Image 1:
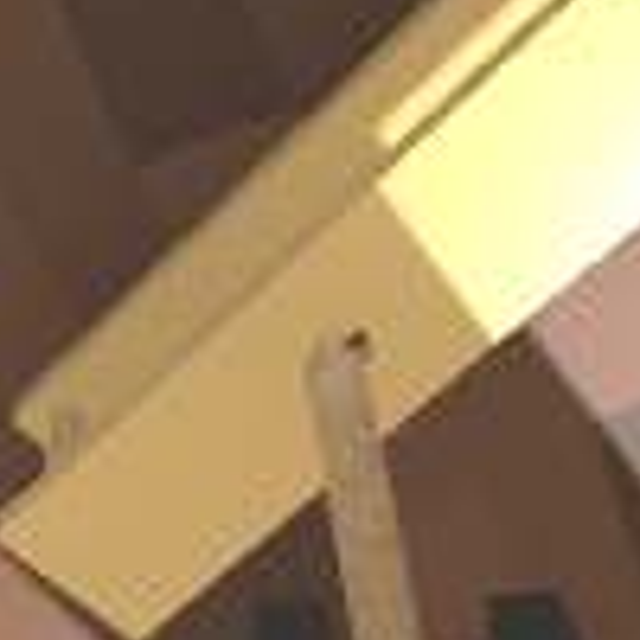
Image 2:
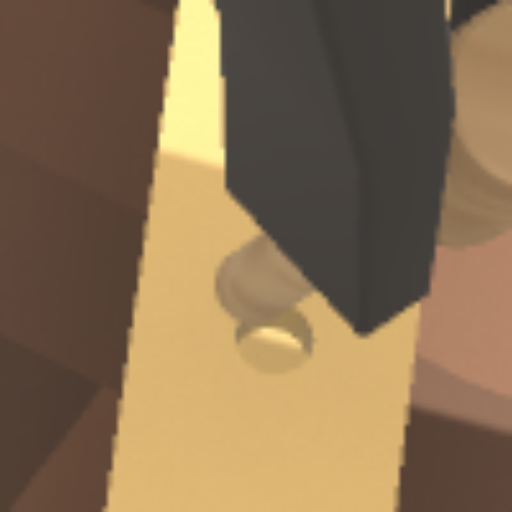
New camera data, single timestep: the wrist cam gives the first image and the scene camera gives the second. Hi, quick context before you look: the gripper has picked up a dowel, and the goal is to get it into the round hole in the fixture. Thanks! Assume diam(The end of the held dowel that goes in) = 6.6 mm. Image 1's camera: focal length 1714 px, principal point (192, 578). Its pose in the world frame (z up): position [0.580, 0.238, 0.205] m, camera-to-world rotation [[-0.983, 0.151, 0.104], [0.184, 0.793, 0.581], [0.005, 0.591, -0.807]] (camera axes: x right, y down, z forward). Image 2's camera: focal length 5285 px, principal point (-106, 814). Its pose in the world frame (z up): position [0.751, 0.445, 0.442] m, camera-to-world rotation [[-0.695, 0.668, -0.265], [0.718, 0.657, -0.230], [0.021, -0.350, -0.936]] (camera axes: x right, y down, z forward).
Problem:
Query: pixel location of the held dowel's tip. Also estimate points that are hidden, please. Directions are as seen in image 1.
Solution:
(333, 363)
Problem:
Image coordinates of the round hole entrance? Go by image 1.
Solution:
(342, 350)
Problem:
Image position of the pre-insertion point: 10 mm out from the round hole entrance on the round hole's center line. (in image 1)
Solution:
(349, 393)
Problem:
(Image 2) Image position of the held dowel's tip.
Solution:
(248, 288)
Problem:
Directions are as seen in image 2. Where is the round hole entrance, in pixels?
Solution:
(274, 338)
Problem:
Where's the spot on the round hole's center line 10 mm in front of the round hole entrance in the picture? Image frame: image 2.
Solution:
(284, 287)
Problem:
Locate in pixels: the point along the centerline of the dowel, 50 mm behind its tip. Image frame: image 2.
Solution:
(473, 138)
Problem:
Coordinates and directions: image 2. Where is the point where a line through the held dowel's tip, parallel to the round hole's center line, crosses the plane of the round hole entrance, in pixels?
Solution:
(241, 327)
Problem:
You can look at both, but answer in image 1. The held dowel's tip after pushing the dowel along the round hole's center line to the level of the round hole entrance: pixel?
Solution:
(329, 331)
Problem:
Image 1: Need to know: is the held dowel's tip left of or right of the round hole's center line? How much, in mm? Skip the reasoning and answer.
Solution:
Left, 1.2 mm
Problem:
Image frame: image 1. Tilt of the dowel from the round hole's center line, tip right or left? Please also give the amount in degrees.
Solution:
Left, 2°
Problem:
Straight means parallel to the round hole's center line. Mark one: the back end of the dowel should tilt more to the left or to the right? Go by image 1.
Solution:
left
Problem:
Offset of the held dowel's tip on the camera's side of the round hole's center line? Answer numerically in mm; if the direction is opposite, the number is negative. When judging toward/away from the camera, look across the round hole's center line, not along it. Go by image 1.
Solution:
2.8
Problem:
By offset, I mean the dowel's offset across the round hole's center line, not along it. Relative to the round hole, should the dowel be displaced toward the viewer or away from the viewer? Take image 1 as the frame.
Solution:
Away from the viewer
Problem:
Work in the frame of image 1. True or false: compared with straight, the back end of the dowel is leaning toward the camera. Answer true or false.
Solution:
false
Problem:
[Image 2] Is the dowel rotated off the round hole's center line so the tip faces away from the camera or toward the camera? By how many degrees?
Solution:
Away, 9°
